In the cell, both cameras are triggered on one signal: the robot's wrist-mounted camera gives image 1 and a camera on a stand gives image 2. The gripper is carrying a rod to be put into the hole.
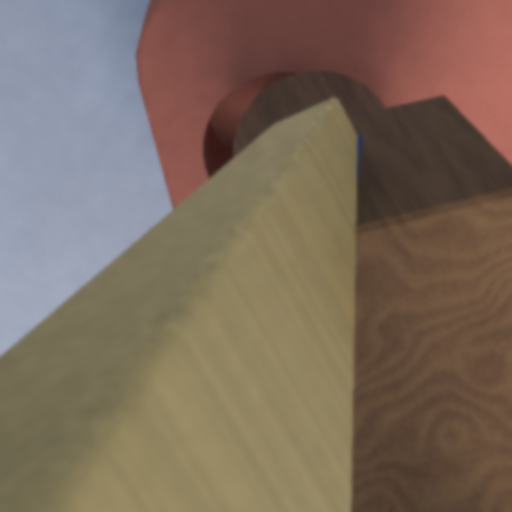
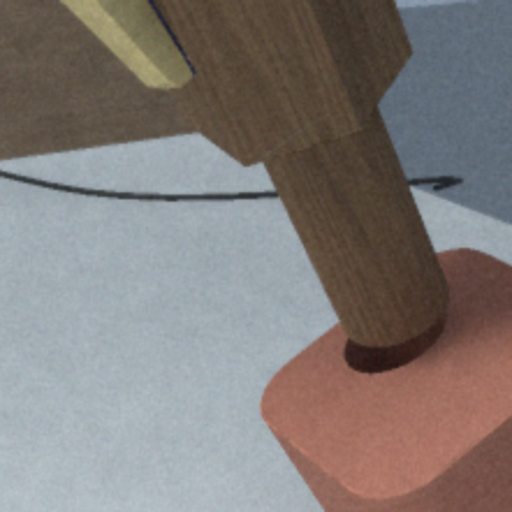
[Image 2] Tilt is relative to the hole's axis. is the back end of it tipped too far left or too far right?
right
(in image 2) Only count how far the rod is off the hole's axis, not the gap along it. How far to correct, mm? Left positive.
2 mm
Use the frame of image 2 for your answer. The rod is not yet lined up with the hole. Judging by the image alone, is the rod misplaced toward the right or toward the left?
Toward the right
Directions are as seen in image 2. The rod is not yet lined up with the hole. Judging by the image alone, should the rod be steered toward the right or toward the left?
Toward the left
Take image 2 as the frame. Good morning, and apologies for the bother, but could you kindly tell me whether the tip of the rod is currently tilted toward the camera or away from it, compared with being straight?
Away
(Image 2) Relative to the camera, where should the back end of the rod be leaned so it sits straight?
Away from the camera
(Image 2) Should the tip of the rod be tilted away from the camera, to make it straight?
No
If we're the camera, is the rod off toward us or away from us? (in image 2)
toward us
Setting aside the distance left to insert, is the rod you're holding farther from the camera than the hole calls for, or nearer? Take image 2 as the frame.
Nearer
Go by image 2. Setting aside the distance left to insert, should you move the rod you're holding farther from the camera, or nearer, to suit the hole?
Farther
